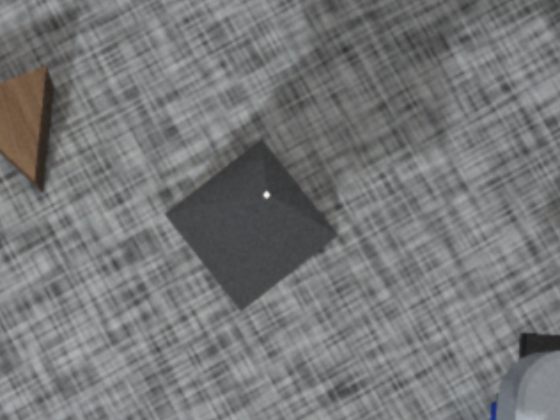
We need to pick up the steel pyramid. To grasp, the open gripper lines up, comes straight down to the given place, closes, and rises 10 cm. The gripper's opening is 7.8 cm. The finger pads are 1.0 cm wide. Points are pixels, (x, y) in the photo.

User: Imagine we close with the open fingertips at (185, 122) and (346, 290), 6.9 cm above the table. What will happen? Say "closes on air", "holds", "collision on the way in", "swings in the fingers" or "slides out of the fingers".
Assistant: holds
